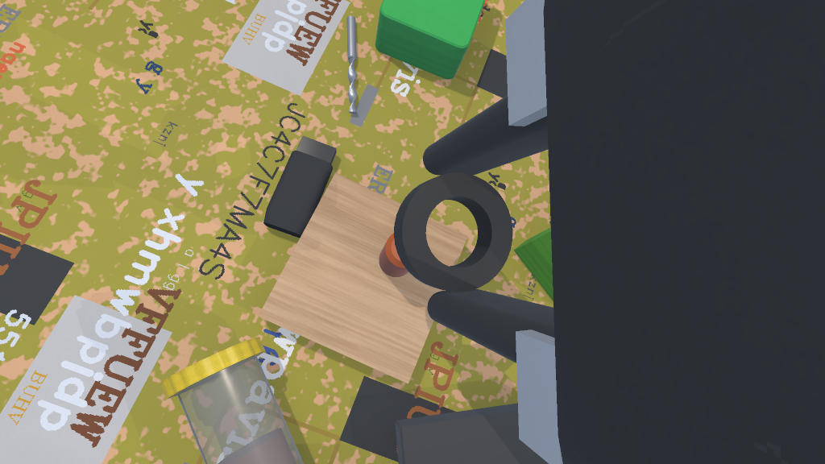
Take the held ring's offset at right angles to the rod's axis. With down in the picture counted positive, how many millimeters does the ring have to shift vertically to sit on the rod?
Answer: 2.2 mm
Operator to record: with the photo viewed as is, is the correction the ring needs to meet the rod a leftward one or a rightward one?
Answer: Leftward
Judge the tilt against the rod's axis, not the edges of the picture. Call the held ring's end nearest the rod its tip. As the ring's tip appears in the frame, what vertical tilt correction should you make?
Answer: Tip tilted down
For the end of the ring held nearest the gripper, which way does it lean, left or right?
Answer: right
